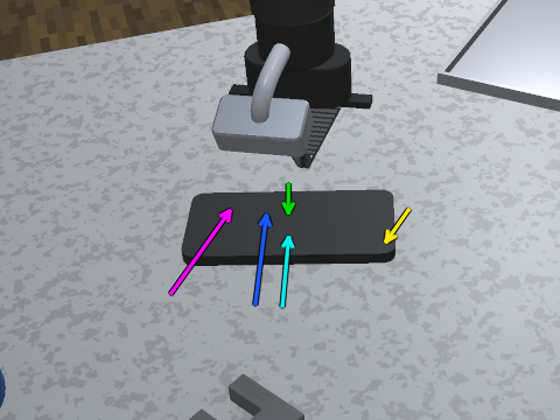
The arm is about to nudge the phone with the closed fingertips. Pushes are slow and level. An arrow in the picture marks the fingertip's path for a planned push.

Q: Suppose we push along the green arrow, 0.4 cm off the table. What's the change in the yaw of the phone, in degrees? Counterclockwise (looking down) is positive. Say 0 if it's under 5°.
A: 0

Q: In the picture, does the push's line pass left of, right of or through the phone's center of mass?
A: Through it
